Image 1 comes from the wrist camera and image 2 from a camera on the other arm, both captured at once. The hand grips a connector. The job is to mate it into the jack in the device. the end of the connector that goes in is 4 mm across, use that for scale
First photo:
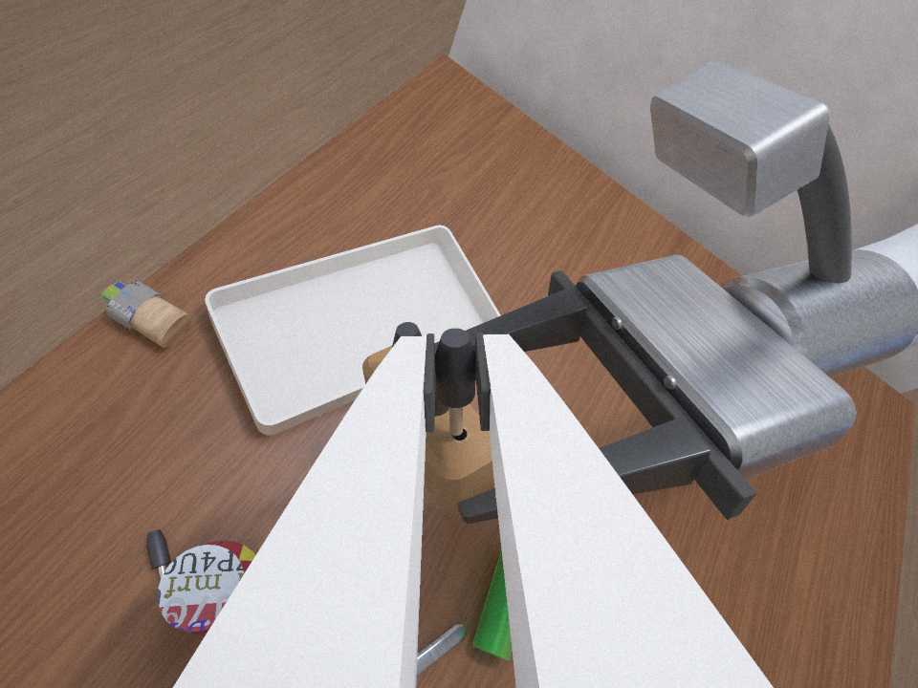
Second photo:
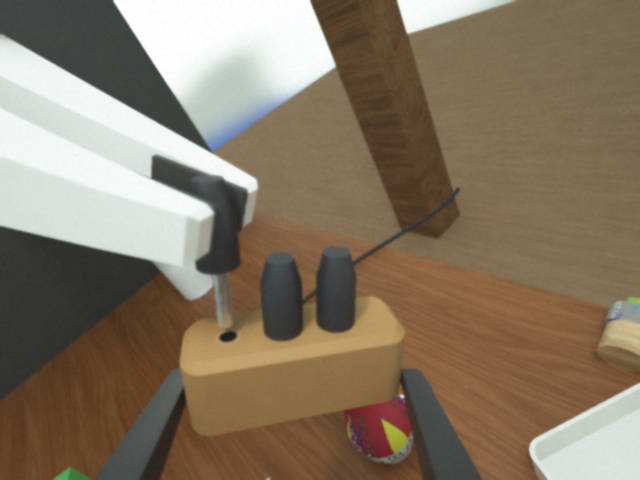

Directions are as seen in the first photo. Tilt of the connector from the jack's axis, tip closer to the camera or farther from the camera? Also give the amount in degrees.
0°
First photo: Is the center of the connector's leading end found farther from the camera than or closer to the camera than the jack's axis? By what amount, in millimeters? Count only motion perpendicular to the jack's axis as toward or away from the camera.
closer, 0.9 mm
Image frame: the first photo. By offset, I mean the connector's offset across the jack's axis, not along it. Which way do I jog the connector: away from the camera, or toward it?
away
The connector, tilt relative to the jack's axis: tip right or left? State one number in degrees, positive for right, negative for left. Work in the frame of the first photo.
0
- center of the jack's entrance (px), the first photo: (459, 434)
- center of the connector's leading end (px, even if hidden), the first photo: (456, 431)
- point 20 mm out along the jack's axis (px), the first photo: (459, 391)
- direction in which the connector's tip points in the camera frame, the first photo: [0.00, 0.71, 0.70]
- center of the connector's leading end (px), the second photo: (226, 325)
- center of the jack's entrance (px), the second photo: (228, 336)
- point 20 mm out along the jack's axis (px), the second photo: (219, 269)
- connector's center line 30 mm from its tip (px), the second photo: (212, 217)
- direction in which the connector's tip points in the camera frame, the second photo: [0.01, 0.92, 0.40]
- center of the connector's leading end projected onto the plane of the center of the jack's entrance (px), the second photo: (227, 333)
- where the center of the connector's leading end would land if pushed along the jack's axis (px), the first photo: (456, 436)
